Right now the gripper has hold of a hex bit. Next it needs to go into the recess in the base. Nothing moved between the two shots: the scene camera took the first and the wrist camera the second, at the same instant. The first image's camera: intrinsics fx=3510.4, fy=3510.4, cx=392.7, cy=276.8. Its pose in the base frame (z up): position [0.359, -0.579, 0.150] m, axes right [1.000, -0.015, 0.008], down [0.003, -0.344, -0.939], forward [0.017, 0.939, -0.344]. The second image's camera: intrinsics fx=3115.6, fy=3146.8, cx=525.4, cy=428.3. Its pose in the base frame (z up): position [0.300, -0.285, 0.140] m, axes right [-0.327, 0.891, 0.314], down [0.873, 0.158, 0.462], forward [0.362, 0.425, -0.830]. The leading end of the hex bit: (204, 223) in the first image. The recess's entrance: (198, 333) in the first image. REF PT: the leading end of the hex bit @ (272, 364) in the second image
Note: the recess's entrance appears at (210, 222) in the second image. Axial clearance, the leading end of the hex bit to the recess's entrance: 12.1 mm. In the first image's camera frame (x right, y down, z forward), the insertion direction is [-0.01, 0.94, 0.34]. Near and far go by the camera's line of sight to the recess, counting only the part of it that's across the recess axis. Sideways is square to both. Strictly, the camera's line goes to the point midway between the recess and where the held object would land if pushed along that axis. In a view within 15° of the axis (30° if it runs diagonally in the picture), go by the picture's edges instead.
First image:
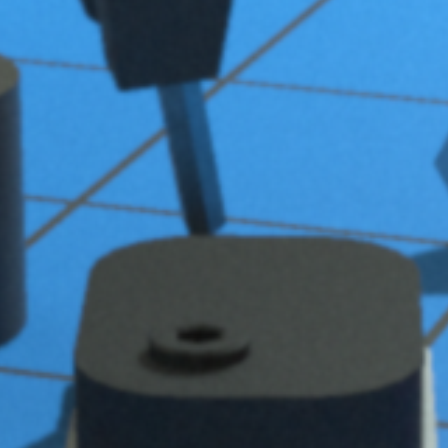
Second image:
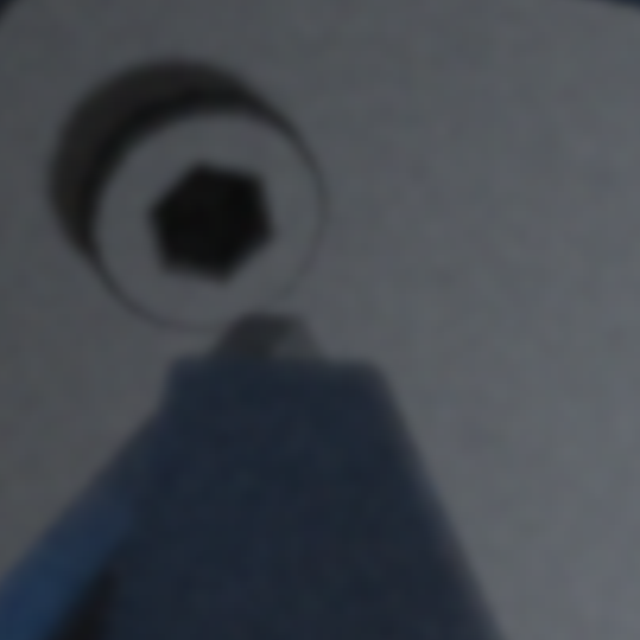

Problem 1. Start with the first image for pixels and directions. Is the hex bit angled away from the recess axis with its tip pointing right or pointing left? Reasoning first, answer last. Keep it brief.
Tip at (204, 223)
10 mm back along its center line: (192, 154)
If it were straight, that would be at (203, 129)
The difference has a component of 12.2 px left
At about 9.99 px/mm, that's 12.2 / 9.99 = 1.2 mm
Its back end leans asin(1.2 / 10) = 7° that way, so its tip points right
=> Right

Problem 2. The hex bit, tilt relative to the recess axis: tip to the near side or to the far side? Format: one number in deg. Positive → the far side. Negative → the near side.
27

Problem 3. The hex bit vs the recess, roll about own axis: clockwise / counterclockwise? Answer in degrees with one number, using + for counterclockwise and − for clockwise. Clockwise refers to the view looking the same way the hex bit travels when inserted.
17

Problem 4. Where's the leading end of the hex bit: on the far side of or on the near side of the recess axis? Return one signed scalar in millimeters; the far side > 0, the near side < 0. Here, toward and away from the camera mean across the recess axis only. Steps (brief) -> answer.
The first image: tip at (204, 223), recess at (198, 333)
The second image: tip at (272, 364), recess at (210, 222)
Let g be the gap along the axis, d the offset away from the first image's camera, and s the offset to the right in the first image
s ≈ 0.7 mm
In the first image it looks 11.2 mm out along the axis: 0.93 g + 0.36 d = 11.2
In the second image it looks -0.6 mm across the axis (right is positive): 0.75 d - 0.66 s = -0.6
Solving: g = 12.1 mm, d = -0.2 mm
=> -0.2

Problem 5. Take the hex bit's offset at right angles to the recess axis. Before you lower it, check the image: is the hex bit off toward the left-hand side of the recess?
No

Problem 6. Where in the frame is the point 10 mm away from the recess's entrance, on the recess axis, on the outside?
(197, 242)

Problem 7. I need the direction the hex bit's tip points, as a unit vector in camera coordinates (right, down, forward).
[0.09, 0.67, 0.74]

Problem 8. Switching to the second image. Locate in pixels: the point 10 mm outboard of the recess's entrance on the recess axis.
(267, 324)

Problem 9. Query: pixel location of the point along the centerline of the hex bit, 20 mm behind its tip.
(166, 498)

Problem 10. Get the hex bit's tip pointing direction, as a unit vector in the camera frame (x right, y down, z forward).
[0.10, -0.24, 0.96]

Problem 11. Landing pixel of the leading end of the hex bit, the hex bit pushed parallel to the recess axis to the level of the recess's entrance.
(203, 238)

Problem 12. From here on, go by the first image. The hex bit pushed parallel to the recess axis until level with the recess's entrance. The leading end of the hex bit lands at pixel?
(206, 334)
